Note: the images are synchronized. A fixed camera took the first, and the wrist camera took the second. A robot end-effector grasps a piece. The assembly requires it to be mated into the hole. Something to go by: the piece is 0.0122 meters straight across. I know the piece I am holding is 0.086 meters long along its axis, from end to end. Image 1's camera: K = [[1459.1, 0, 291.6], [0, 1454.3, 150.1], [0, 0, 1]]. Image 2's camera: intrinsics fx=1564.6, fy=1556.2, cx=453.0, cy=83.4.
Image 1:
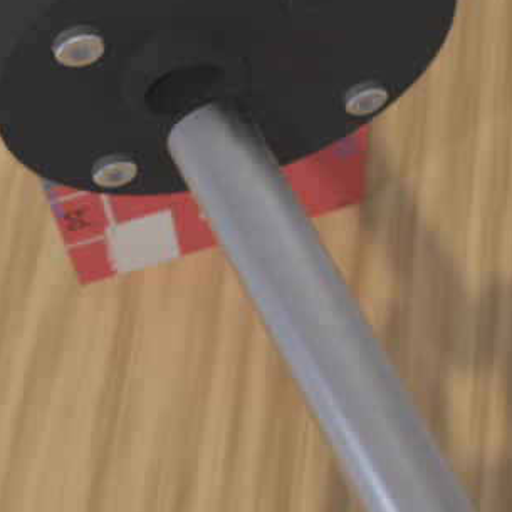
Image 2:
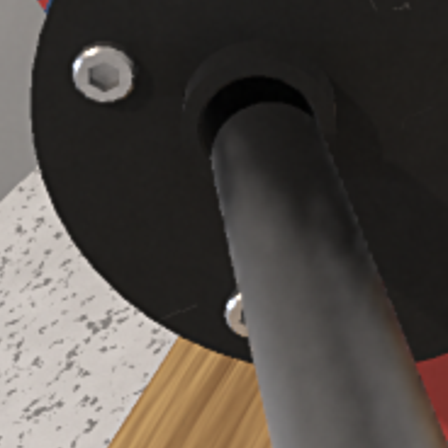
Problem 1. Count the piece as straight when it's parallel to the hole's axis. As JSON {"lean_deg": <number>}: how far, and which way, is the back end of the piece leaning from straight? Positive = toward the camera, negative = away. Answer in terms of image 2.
{"lean_deg": 5}
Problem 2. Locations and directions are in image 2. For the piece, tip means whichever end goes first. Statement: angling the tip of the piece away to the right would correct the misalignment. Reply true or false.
true
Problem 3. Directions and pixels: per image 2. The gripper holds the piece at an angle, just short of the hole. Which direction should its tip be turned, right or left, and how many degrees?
Right, 7 degrees
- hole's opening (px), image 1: (188, 92)
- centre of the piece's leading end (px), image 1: (204, 123)
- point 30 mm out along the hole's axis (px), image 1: (250, 281)
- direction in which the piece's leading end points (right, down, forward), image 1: [-0.45, -0.77, 0.46]
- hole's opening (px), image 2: (258, 129)
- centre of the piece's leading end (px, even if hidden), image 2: (268, 152)
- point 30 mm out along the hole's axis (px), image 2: (252, 274)
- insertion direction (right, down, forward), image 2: [-0.09, -0.42, 0.90]
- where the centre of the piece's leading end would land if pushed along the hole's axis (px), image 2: (268, 131)
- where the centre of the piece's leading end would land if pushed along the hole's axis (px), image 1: (194, 93)
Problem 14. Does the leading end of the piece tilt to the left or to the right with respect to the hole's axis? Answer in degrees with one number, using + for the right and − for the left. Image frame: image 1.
-9
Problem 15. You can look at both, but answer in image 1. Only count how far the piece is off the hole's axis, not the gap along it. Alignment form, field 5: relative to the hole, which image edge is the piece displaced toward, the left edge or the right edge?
Right edge
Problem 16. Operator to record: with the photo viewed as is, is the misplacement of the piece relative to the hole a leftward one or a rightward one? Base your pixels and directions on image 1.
Rightward
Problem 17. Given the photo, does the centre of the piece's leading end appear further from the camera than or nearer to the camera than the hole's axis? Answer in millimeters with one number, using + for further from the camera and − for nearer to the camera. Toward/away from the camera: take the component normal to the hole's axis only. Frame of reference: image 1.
0.7
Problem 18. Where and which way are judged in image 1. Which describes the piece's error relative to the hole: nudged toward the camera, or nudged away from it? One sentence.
It's nudged away from the camera.
